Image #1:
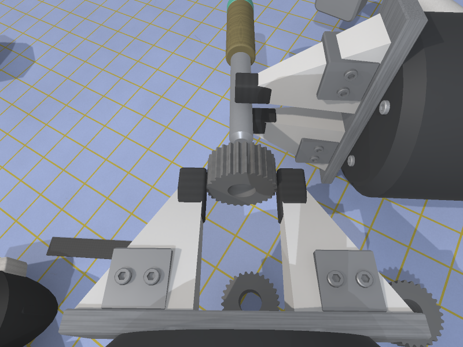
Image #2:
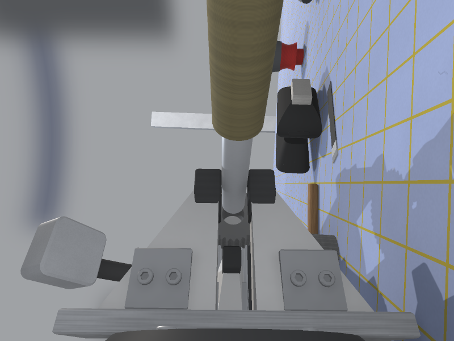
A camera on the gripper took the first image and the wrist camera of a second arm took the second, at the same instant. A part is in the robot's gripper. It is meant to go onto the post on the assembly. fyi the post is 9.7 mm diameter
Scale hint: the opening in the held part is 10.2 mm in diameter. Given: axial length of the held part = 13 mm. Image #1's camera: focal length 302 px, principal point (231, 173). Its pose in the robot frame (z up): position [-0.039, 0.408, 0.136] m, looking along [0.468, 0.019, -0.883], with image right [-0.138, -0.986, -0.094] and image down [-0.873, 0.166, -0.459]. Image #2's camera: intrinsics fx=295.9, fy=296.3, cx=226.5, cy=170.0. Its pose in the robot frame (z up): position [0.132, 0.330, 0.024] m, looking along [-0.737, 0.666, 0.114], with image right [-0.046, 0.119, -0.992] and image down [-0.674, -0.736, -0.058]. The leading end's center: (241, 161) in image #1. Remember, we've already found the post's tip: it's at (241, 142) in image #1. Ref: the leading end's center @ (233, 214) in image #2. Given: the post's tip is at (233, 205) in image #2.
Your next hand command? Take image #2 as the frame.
It's lined up and straight, so slide it straight on.
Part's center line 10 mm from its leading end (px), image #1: (241, 184)
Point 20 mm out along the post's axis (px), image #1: (241, 187)
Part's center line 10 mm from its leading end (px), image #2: (232, 223)
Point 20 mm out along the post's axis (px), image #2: (232, 224)
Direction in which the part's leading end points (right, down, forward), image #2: [0.01, -0.56, -0.83]
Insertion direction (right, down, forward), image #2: [0.01, -0.56, -0.83]
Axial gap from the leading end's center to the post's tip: 9 mm
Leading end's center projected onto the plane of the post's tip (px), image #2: (233, 205)
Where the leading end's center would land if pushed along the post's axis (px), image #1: (241, 143)
